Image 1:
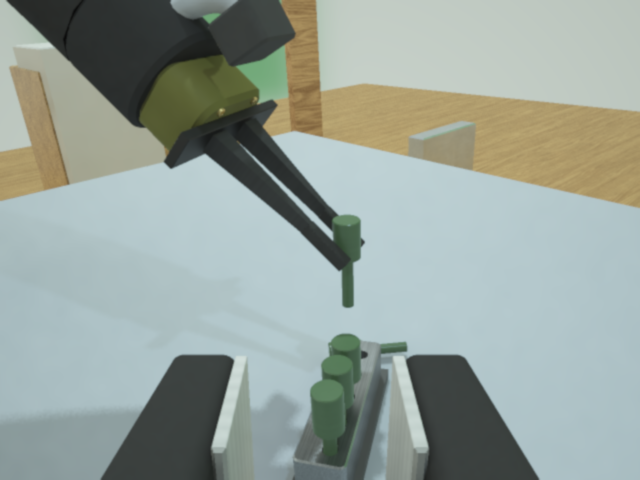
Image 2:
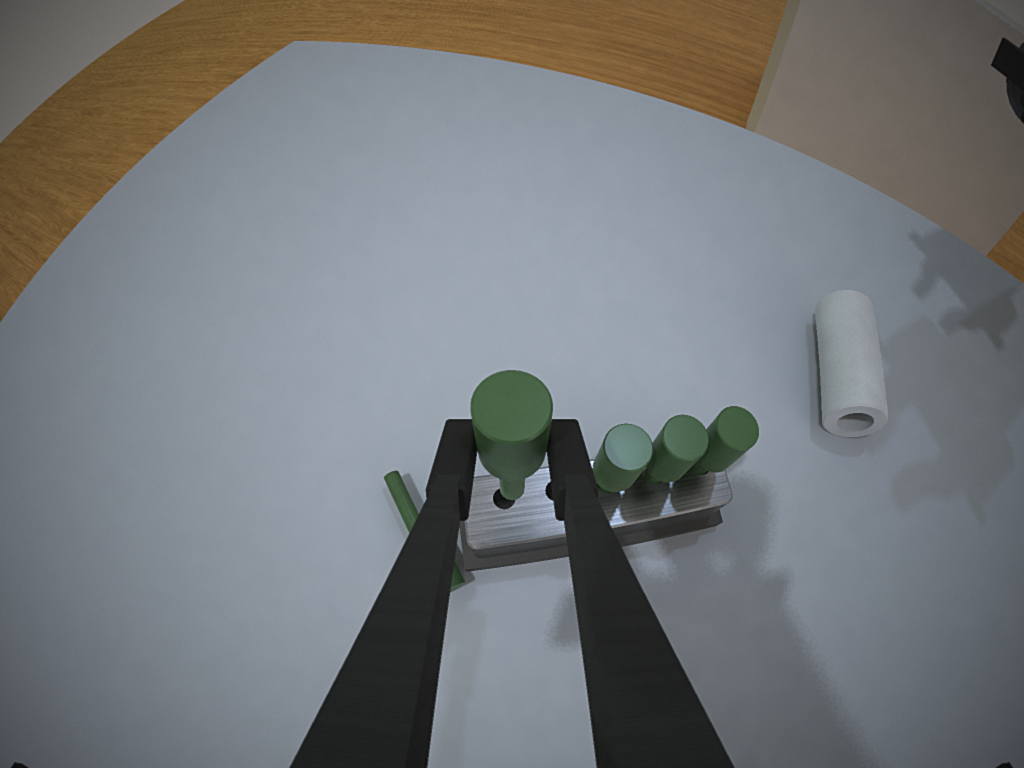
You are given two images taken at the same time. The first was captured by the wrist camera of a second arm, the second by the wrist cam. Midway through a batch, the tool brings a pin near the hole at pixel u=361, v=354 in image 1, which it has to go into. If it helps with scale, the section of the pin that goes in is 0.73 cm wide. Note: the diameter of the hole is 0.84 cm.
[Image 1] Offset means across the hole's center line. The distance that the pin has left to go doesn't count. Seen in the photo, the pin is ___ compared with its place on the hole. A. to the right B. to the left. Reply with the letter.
B
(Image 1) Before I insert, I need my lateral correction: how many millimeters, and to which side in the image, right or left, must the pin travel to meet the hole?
7.4 mm, right
